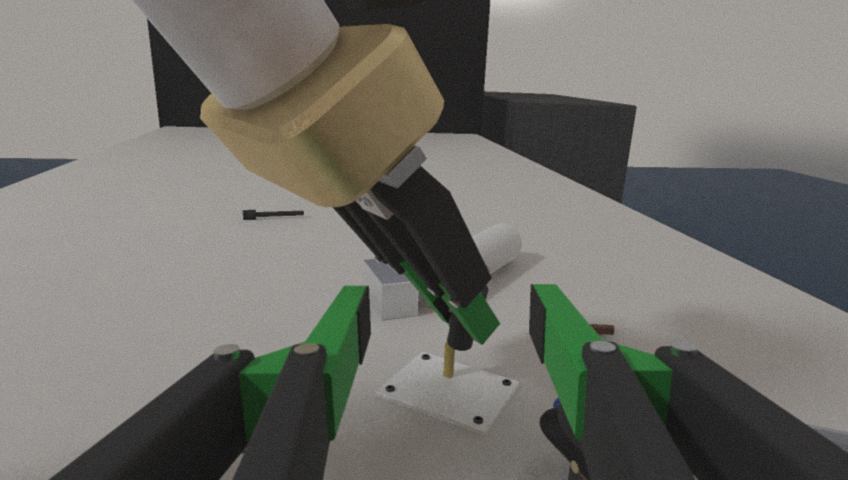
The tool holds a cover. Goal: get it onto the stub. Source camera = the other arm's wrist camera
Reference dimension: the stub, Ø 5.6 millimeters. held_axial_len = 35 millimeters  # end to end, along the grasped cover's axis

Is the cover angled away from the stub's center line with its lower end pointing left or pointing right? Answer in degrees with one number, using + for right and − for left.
-7.7
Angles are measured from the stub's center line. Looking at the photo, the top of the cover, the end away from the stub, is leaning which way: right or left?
right
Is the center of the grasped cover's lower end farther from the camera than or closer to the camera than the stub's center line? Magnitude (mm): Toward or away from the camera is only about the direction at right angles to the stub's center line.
1.9 mm closer
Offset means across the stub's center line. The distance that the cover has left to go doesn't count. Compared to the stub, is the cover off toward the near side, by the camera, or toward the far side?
Toward the near side, 1.9 mm.
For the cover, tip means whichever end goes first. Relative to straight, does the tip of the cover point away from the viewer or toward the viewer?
away
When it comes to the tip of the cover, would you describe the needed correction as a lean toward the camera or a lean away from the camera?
Toward
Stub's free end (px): (450, 343)
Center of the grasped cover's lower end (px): (459, 342)
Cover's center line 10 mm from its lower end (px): (463, 327)
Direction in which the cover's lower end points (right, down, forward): [-0.17, 0.86, 0.48]
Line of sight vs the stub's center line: 61.5°
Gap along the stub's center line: 1.8 mm
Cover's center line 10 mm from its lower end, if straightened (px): (460, 325)
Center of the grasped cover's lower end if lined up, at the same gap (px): (450, 340)
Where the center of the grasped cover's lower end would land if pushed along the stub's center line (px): (459, 345)
